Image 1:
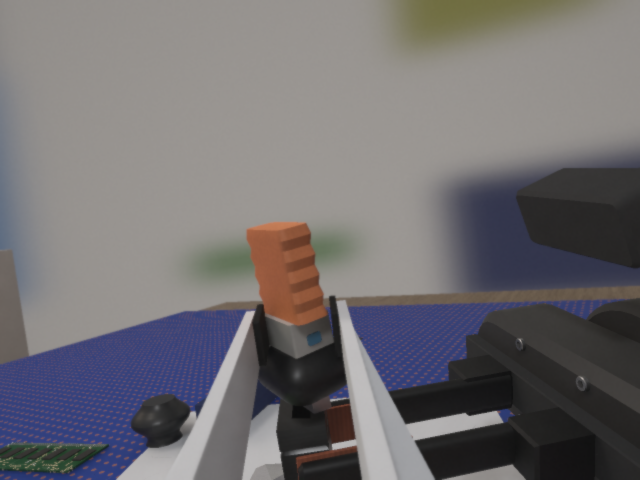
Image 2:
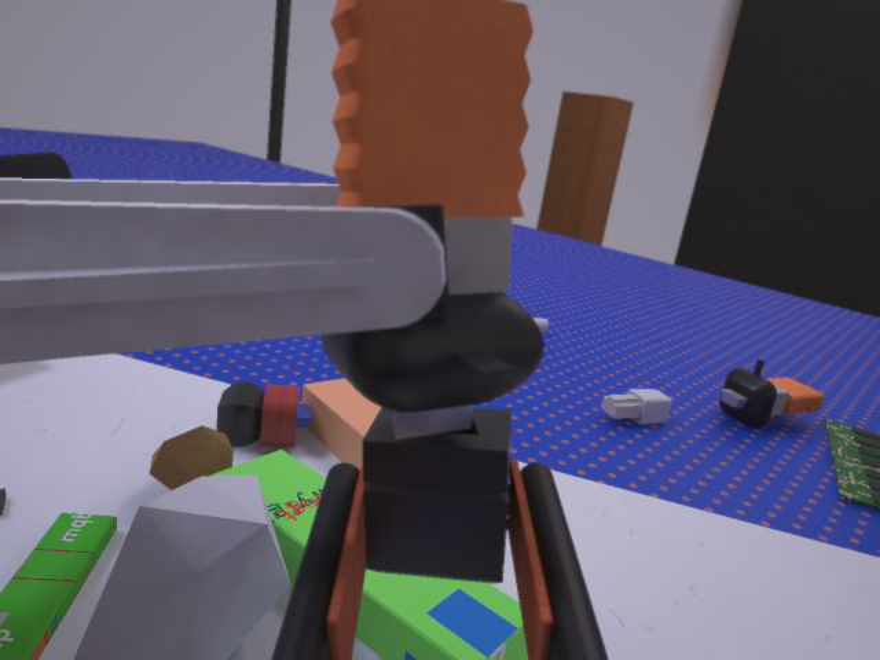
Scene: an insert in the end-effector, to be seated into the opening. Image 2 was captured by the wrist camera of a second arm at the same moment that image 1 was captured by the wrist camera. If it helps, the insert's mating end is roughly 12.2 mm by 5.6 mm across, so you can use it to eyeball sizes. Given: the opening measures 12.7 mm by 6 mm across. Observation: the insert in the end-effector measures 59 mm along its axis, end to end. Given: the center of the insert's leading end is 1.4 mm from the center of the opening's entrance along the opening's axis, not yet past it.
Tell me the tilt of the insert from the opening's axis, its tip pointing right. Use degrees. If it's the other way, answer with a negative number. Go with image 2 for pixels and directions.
-1

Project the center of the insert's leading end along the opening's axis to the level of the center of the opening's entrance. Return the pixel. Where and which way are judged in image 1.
[314, 409]

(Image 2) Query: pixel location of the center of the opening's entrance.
[441, 424]

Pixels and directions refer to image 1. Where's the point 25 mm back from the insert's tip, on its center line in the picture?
[298, 332]

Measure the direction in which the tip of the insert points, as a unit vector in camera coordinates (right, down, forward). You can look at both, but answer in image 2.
[-0.02, 0.97, 0.23]

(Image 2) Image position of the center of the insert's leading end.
[427, 427]

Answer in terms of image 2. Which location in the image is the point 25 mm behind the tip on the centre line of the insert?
[429, 262]

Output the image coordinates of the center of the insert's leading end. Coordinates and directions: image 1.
[314, 405]

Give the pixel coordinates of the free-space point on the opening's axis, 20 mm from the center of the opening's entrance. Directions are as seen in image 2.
[442, 301]

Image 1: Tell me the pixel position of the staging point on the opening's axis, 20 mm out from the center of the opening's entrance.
[291, 351]

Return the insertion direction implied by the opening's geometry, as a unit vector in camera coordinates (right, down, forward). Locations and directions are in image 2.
[-0.01, 0.96, 0.28]

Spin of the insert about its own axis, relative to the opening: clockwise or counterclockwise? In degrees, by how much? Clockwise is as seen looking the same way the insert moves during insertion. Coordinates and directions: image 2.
31° counterclockwise

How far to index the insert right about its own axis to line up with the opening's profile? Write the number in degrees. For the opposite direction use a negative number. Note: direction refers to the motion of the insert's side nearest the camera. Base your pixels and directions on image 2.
-31

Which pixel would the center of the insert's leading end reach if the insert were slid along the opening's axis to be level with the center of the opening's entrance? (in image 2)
[427, 436]

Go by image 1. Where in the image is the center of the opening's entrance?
[301, 409]

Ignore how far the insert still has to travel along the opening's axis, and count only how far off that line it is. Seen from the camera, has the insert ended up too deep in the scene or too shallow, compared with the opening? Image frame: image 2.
Too shallow

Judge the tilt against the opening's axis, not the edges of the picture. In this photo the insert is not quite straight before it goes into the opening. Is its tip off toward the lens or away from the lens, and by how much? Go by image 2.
Toward the lens, 3°

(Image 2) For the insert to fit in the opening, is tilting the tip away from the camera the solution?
Yes

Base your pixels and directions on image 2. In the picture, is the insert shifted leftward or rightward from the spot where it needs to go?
It's shifted leftward.

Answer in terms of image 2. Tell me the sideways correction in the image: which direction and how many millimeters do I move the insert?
Right, 2.2 mm
